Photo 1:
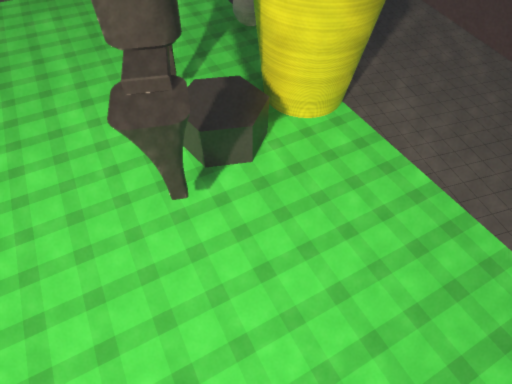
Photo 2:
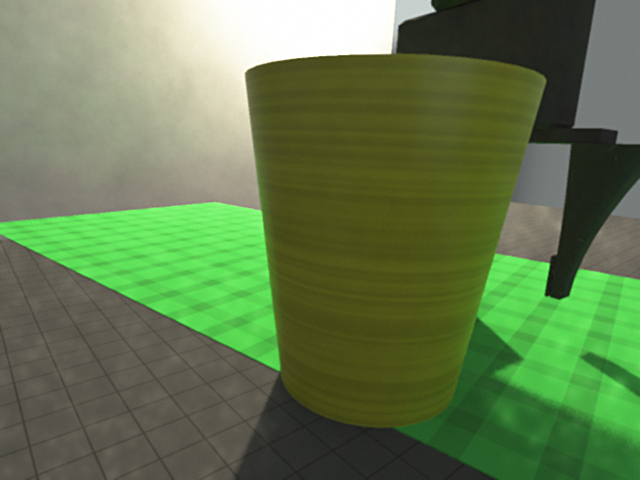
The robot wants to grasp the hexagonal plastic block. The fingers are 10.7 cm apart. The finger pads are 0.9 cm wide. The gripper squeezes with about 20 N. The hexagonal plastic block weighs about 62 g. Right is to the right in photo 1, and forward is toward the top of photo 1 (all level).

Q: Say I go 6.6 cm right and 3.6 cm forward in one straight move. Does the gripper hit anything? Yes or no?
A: Yes
